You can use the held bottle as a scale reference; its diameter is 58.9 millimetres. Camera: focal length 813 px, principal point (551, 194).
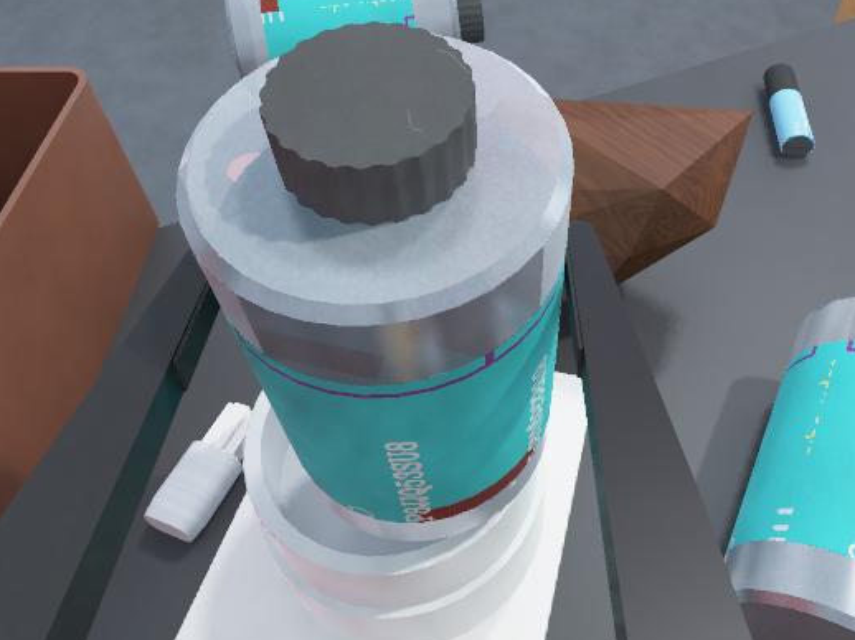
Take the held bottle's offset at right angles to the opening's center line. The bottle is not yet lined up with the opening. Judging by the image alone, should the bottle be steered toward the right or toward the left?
Toward the left
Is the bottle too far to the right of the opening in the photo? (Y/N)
Y
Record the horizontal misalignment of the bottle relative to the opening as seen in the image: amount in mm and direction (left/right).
8.2 mm right
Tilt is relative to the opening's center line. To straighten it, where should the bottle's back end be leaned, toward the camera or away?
It should be leaned away from the camera.
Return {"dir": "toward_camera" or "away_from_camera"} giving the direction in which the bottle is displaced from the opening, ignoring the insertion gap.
{"dir": "toward_camera"}
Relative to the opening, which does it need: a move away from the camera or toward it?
away
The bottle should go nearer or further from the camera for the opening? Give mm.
Further, 6.3 mm.
